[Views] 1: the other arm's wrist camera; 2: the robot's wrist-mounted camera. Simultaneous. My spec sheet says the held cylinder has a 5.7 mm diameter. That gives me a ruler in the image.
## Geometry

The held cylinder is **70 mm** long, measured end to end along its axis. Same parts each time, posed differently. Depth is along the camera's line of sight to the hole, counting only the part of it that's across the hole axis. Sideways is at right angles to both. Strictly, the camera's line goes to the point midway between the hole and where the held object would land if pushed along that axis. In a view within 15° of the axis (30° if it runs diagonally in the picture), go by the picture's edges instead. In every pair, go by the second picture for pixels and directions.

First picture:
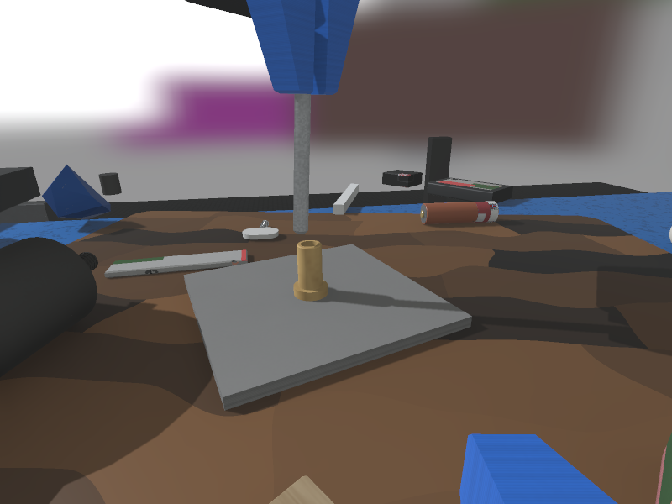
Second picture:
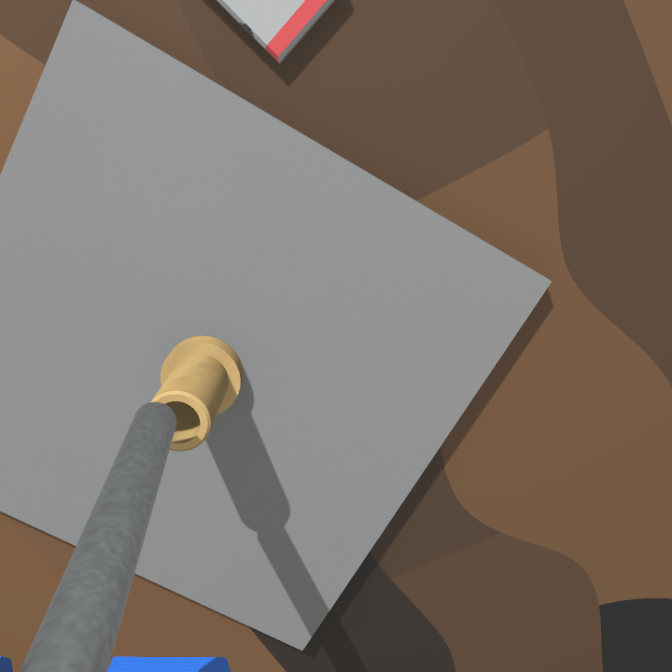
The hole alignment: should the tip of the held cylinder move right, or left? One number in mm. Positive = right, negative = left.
2.8
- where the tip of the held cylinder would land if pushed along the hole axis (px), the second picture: (164, 406)
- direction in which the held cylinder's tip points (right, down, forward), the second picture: [-0.12, -0.27, 0.96]

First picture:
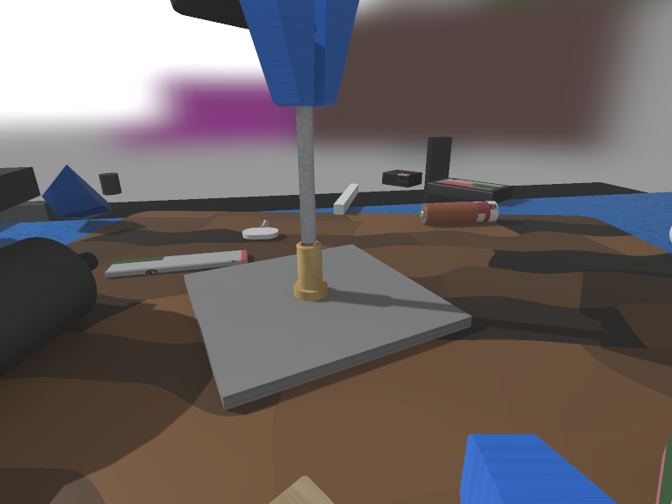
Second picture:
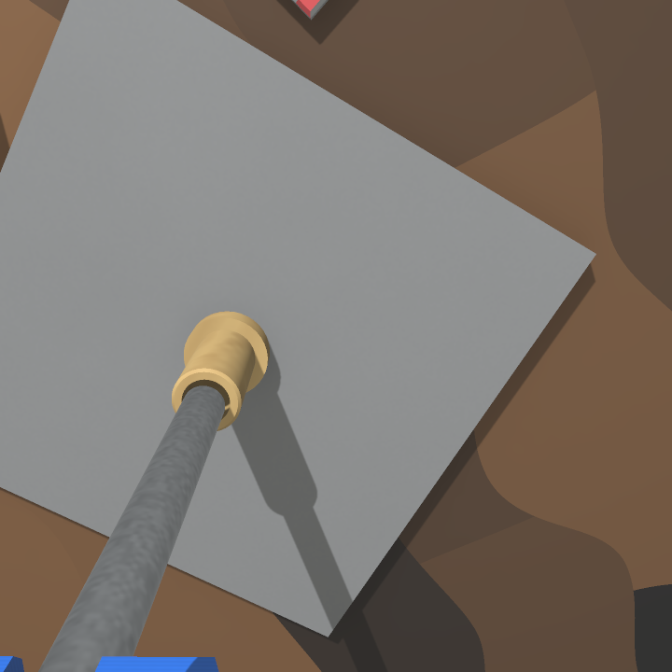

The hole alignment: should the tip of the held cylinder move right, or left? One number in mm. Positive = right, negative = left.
0.0
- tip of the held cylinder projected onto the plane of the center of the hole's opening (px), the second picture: (205, 401)
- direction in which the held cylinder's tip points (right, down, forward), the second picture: [0.00, -0.32, 0.95]

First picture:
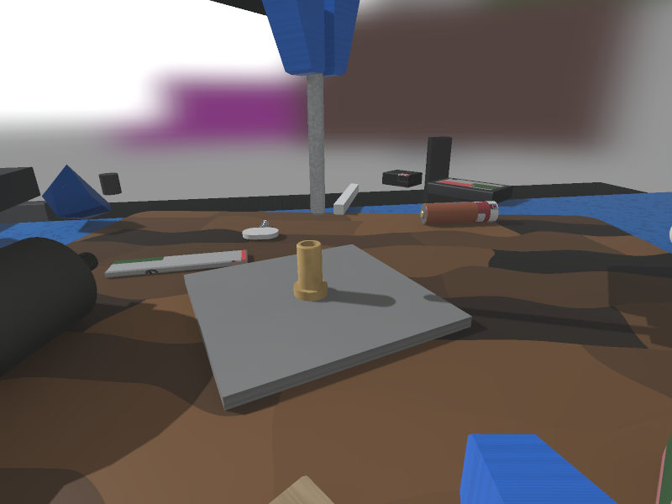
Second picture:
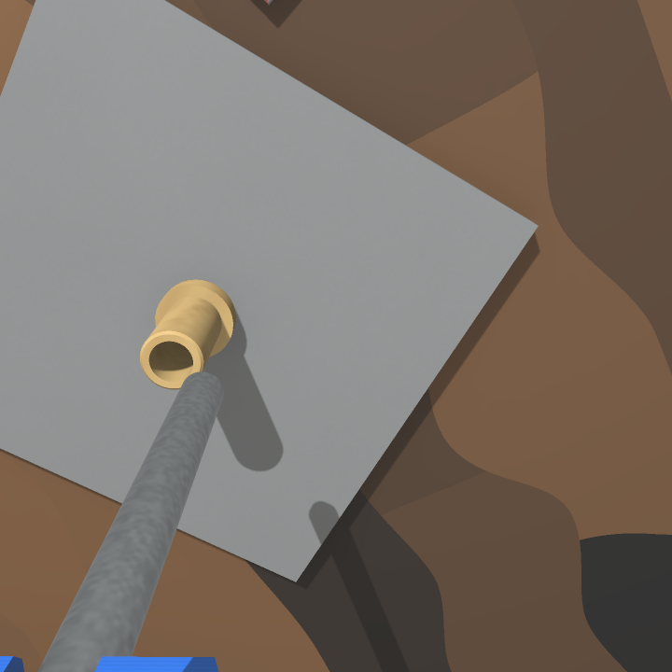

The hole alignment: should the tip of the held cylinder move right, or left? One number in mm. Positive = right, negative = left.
-5.8
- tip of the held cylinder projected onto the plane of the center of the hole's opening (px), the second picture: (216, 359)
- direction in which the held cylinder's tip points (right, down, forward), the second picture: [0.00, -0.36, 0.93]
